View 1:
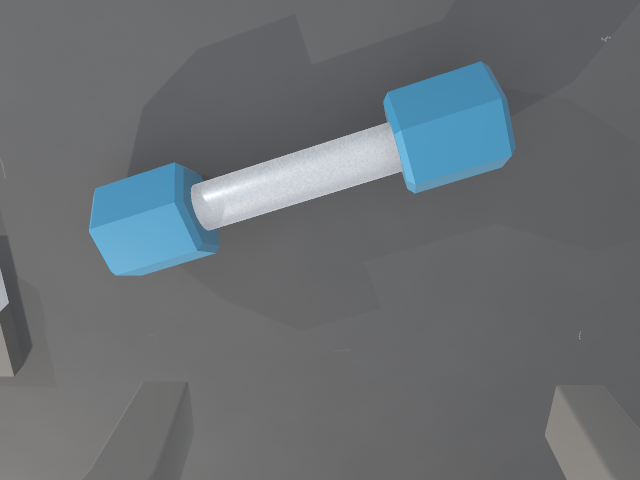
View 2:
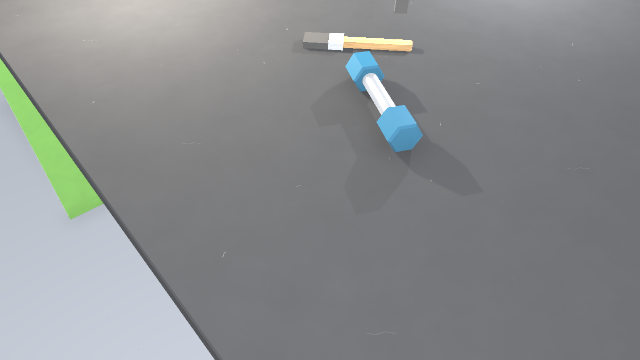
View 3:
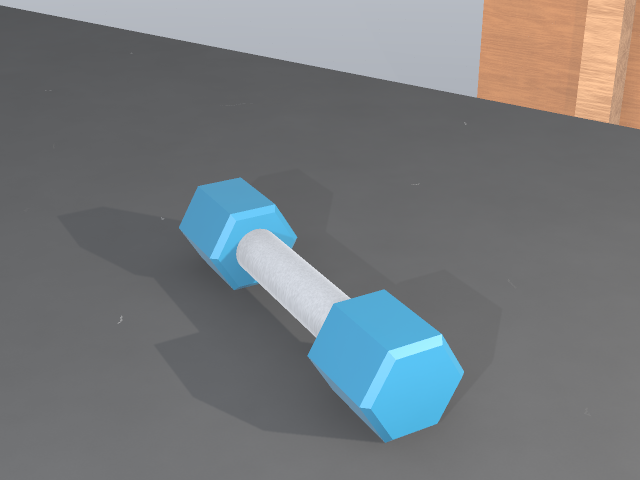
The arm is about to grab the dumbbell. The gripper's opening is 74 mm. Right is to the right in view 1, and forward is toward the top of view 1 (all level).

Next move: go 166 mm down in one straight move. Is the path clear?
No
